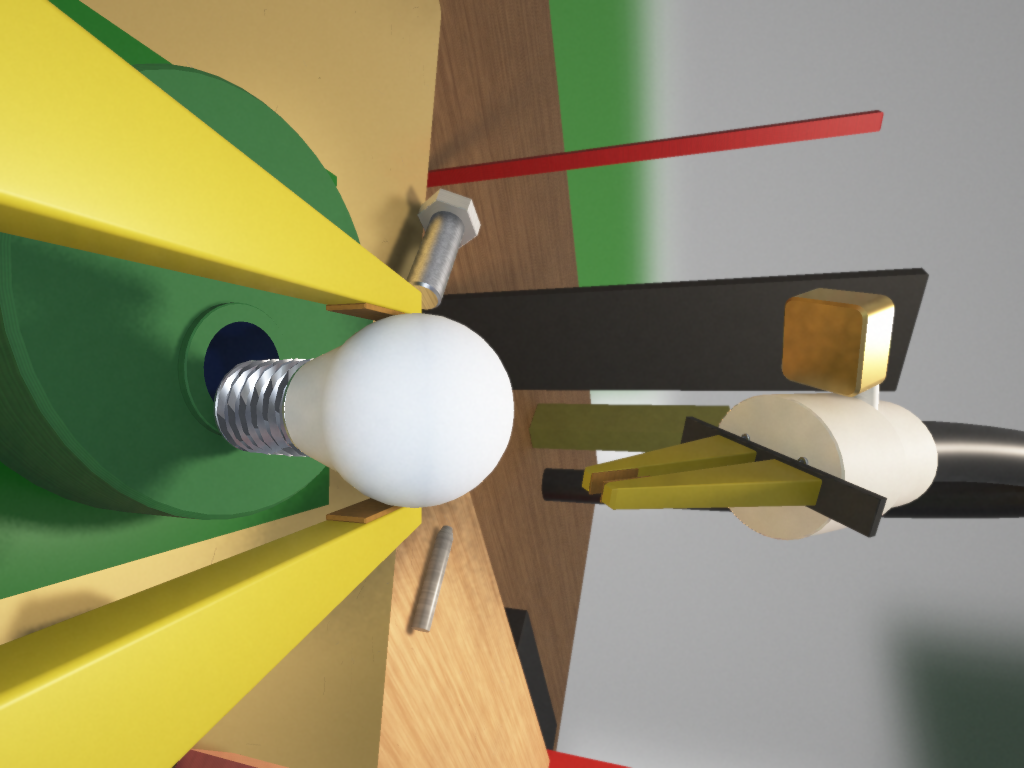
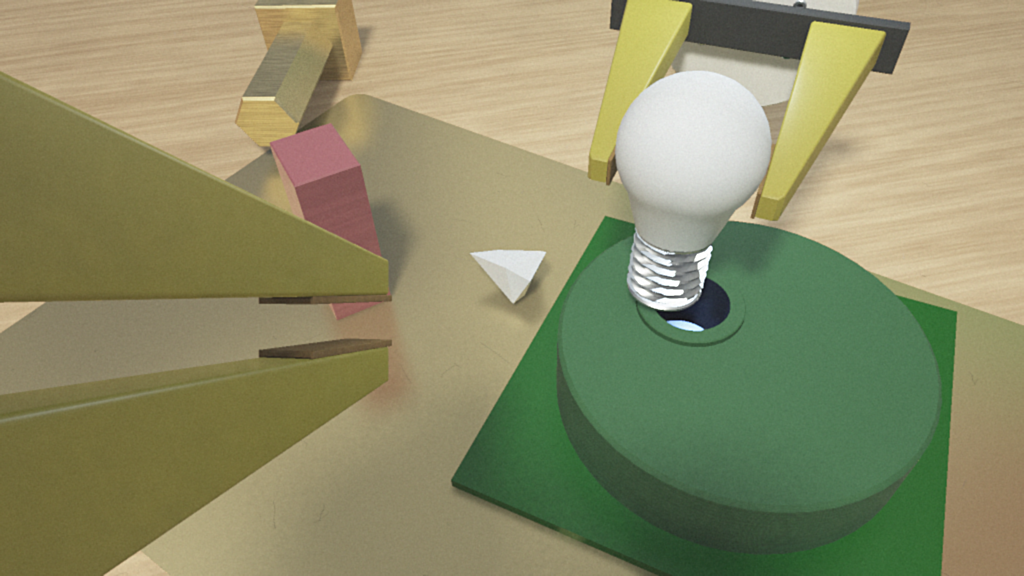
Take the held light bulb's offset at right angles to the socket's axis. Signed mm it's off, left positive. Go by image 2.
10.1 mm

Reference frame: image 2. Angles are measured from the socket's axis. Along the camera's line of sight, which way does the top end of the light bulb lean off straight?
Away from the camera

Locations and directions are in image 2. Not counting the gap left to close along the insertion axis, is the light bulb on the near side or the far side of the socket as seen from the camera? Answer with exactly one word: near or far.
far
